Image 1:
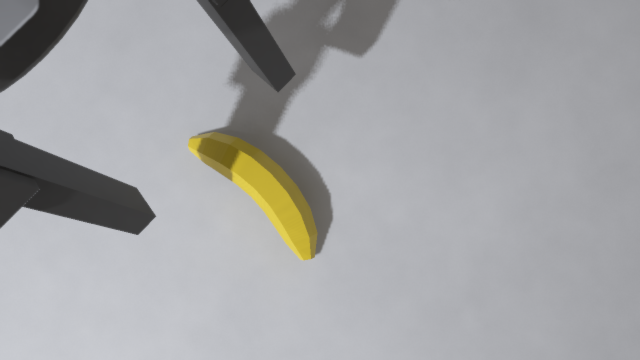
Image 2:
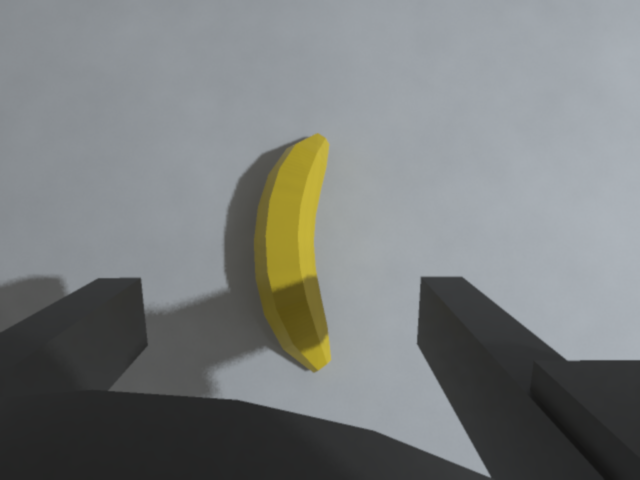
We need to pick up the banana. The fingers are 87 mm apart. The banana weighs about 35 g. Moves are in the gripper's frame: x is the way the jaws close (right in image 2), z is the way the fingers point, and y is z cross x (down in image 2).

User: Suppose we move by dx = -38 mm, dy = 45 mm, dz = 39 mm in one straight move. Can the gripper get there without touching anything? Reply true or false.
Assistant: false
